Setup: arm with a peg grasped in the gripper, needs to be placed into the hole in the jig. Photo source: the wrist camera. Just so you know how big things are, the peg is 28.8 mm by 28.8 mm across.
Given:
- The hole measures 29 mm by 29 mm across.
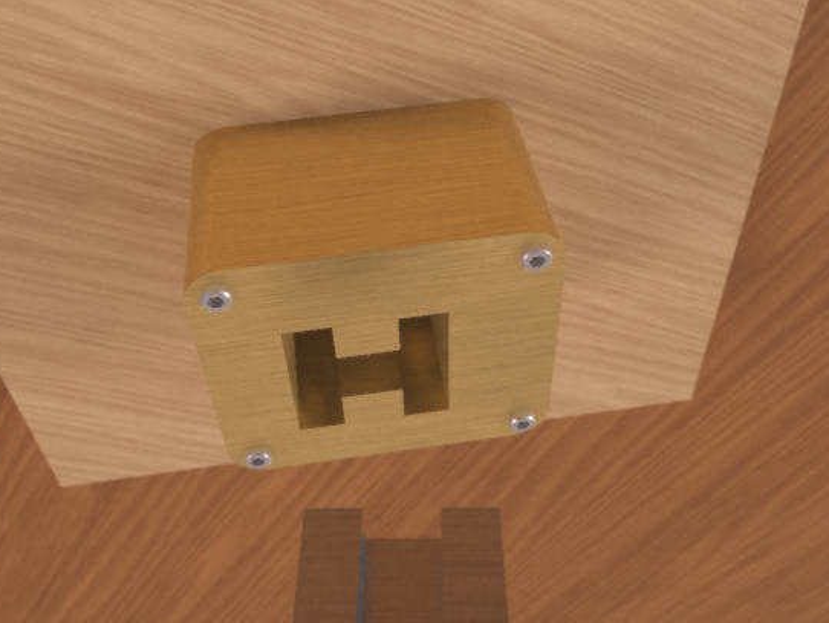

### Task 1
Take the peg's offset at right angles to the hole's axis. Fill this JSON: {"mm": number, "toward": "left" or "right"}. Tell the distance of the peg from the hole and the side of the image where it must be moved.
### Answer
{"mm": 1.7, "toward": "left"}

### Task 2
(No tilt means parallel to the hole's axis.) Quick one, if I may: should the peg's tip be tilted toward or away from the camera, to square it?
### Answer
Toward

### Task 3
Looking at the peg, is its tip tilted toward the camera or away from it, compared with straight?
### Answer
away

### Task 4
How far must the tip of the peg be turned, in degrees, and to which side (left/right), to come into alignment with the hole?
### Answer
8 degrees, left

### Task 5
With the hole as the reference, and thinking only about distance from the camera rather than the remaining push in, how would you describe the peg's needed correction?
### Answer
Closer to the camera

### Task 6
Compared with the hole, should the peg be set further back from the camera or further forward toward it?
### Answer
Further forward
